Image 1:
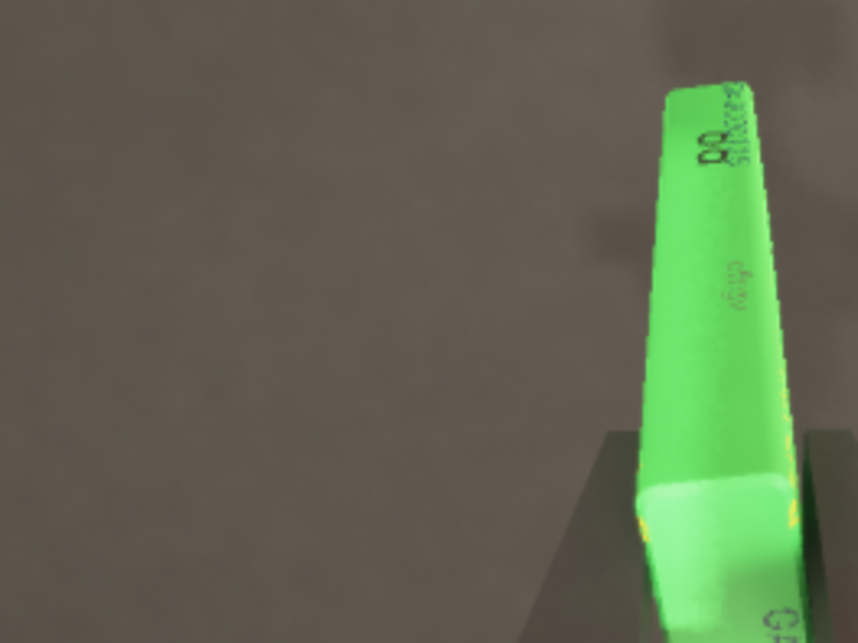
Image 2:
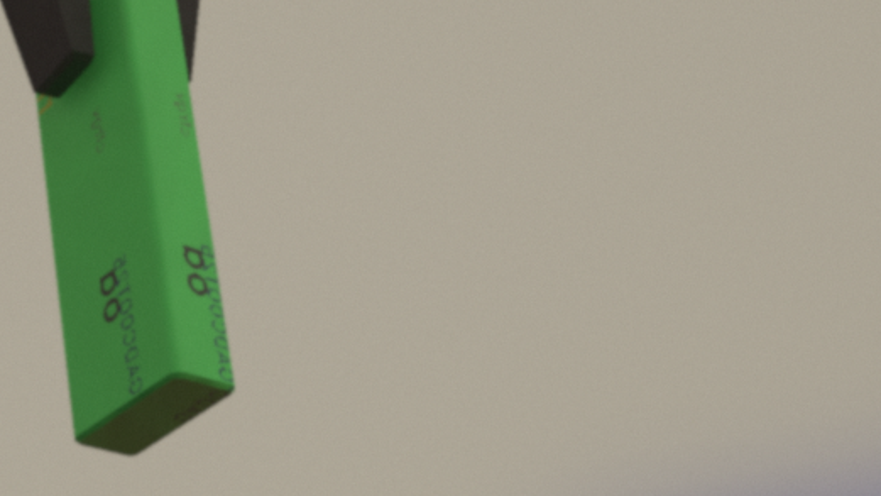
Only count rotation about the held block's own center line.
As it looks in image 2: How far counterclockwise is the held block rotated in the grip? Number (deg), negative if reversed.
-8
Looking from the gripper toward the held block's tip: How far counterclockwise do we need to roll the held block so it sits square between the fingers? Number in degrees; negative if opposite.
-8
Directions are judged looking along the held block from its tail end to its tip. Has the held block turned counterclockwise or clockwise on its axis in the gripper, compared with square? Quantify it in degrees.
8° counterclockwise
